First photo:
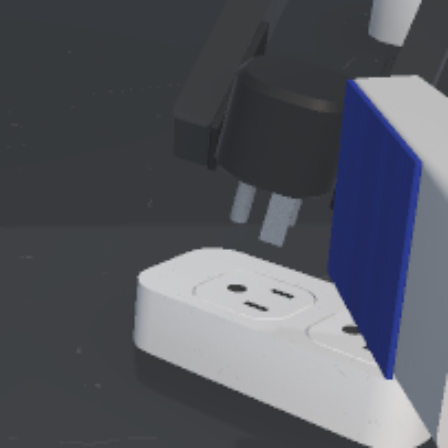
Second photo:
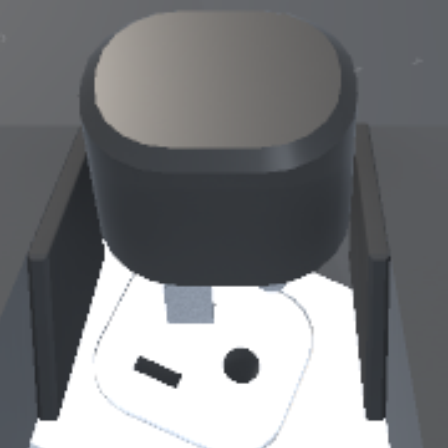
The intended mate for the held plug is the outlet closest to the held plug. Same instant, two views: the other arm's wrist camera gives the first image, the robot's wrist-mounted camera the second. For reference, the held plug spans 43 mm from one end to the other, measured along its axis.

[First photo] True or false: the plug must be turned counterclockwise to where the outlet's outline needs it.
False

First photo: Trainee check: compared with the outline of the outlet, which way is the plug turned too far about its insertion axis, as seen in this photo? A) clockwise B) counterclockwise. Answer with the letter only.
B

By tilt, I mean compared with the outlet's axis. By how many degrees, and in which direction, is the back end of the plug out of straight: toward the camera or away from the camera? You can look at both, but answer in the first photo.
8.8°, toward the camera

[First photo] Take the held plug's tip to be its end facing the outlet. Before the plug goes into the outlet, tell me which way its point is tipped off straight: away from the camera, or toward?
Away

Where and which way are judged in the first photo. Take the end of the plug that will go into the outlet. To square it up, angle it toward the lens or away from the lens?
Toward the lens

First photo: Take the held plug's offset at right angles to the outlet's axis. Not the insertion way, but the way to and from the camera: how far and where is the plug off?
1.7 mm too close to the camera

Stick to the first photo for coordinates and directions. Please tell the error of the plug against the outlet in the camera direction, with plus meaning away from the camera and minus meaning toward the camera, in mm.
-1.7 mm

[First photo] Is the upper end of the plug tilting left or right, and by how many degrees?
Right, 8.2 degrees

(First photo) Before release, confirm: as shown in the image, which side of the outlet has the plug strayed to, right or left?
Left
